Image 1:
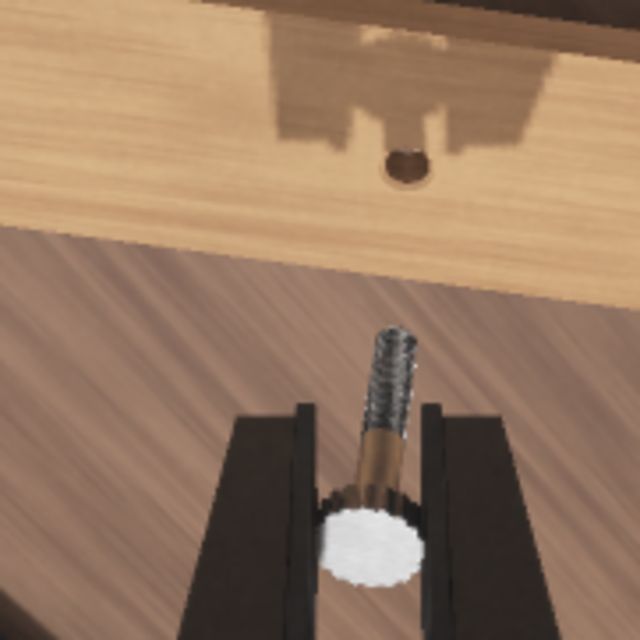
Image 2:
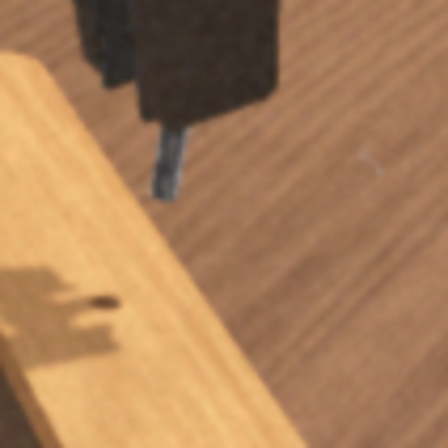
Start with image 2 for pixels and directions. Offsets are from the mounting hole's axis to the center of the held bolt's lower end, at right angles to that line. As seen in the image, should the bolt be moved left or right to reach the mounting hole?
Left
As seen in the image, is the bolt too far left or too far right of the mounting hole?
Too far right
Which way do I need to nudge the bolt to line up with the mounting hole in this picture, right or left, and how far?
Left, 4.6 mm
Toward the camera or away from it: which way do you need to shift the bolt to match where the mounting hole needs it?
Toward
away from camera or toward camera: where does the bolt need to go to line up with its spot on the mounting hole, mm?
toward camera, 2.1 mm
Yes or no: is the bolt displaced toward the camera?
No
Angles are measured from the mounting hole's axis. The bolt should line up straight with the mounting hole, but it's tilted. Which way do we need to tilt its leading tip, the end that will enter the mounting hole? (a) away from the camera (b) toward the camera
b
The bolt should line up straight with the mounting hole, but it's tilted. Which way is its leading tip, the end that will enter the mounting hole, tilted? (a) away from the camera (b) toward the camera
a
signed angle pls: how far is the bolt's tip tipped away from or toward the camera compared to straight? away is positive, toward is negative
+4°
